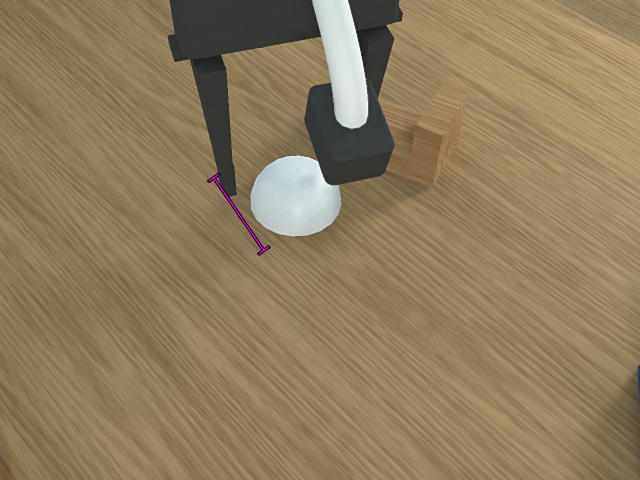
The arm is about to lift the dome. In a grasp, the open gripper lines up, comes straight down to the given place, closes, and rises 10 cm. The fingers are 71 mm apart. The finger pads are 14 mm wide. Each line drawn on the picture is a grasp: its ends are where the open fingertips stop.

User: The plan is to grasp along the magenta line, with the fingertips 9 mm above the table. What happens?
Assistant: The fingers miss it, and close on air.
